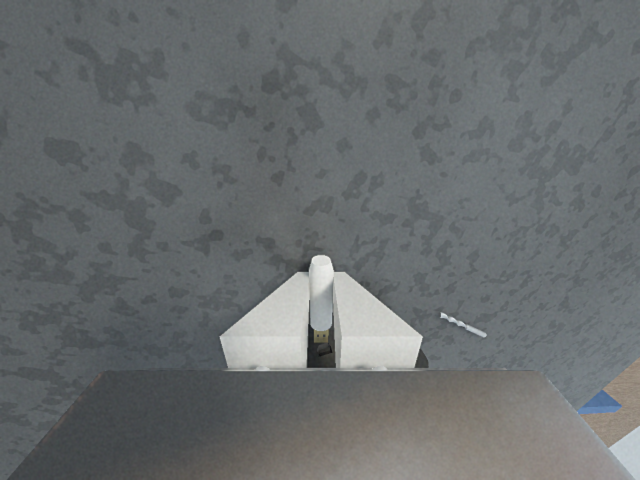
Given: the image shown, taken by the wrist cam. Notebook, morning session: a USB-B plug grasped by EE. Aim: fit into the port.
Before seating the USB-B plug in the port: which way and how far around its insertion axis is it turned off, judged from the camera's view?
clockwise 10°

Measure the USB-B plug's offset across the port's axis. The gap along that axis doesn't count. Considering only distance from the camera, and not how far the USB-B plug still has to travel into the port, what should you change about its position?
Move it closer to the camera

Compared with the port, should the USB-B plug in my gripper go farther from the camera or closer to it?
It should go closer to the camera.

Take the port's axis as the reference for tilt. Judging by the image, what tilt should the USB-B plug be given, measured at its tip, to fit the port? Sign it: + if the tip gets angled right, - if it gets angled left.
12°

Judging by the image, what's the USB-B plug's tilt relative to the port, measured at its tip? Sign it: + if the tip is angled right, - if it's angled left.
-12°

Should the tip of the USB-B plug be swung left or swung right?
It should be swung right.
